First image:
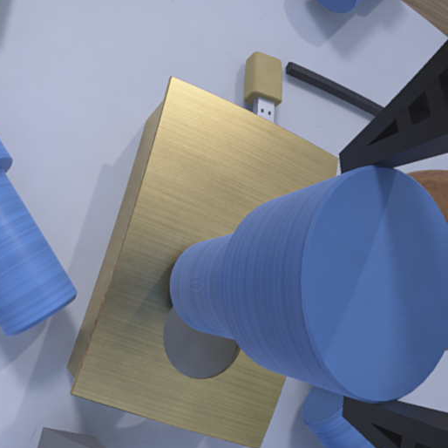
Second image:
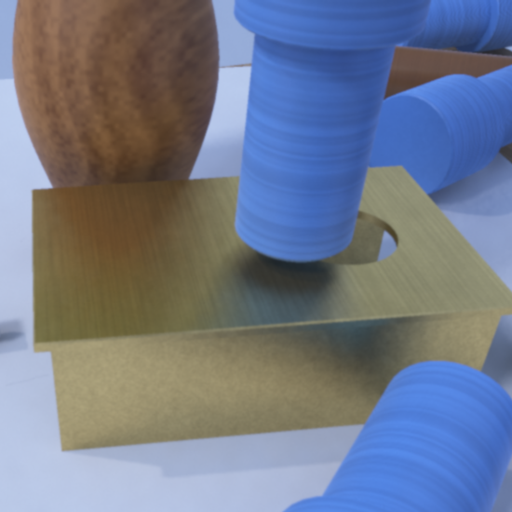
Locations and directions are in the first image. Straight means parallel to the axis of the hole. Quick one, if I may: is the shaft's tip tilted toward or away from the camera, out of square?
Away
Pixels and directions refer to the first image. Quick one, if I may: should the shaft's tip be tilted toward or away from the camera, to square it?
Toward
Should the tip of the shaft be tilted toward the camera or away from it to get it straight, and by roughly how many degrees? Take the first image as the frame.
Toward the camera, 2°
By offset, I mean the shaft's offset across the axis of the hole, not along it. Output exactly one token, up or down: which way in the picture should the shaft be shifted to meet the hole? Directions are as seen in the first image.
down
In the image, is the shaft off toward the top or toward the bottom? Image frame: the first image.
Top
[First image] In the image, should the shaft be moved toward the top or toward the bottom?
Bottom
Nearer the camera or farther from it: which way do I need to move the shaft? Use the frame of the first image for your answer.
Farther from it.
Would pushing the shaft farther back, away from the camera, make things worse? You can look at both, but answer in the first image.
No
